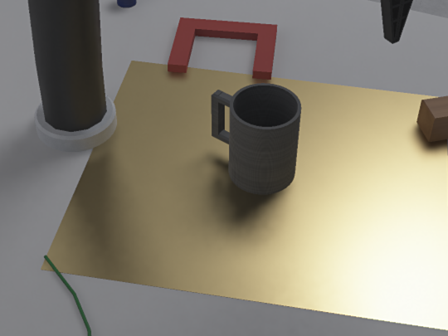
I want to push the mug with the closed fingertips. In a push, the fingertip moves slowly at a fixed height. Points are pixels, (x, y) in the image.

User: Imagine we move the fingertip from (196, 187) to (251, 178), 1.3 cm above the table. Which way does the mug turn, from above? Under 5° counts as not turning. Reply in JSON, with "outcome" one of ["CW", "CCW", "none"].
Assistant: {"outcome": "CCW"}
